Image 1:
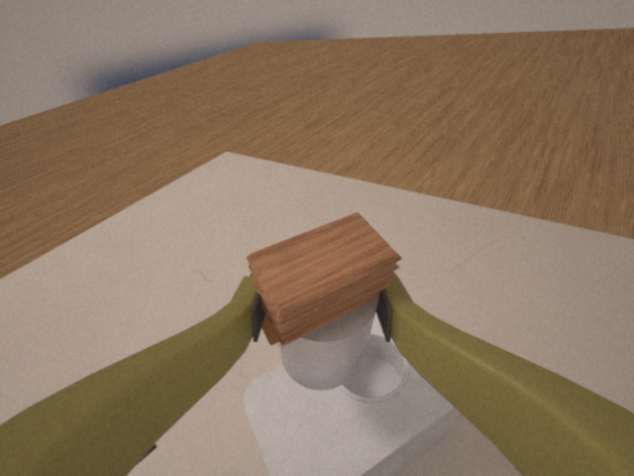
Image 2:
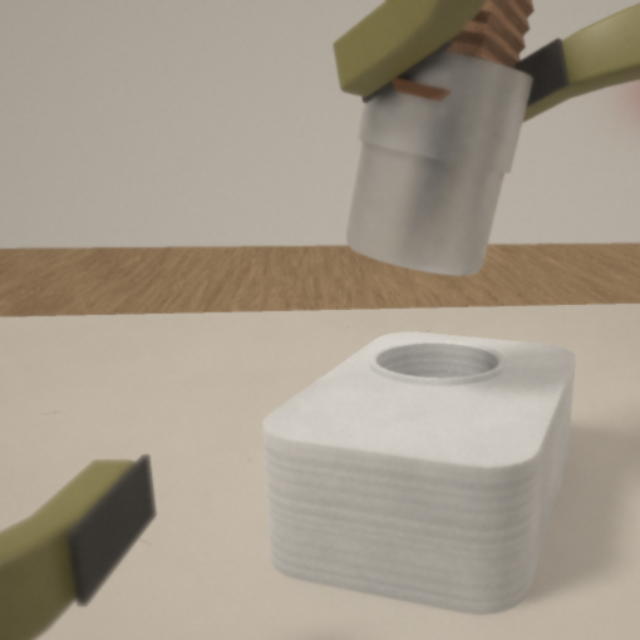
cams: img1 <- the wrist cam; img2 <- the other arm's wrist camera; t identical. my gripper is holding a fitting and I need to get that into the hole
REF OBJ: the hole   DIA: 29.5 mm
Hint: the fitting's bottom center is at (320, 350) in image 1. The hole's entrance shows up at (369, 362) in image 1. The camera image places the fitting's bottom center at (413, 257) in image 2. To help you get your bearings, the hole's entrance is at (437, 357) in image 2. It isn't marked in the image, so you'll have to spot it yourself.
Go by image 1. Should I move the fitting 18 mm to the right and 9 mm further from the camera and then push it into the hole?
Not yet. Tilt the fitting's back end 8° to the left and 8° further from the camera, pivoting on its bottom. Then make that move, and slide it straight in.
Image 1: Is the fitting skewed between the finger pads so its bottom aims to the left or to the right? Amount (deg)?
Left, 1°
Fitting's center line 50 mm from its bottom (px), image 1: (324, 261)
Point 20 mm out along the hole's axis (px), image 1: (367, 334)
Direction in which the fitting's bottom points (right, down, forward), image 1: [-0.01, 0.69, 0.72]
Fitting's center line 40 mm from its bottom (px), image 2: (456, 47)
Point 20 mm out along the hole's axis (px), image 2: (439, 275)
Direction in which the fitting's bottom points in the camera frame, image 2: [-0.21, 0.93, 0.31]
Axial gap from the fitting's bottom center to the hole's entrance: 27 mm
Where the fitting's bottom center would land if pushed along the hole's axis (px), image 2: (412, 384)
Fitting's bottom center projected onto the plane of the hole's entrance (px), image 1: (328, 388)
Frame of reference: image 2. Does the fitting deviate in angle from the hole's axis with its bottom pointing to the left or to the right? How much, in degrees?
Left, 11°
